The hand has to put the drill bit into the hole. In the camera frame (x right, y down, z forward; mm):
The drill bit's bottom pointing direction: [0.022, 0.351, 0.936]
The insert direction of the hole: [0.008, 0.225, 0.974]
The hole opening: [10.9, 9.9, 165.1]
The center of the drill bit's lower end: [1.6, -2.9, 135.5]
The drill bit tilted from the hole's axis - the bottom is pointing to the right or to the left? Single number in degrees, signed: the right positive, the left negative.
0.8
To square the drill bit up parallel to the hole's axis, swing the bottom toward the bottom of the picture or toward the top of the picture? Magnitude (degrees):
Up, 7.6 degrees
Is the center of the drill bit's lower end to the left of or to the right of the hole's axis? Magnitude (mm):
Left, 9.0 mm
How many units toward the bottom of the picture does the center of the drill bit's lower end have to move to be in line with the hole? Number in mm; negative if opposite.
5.9
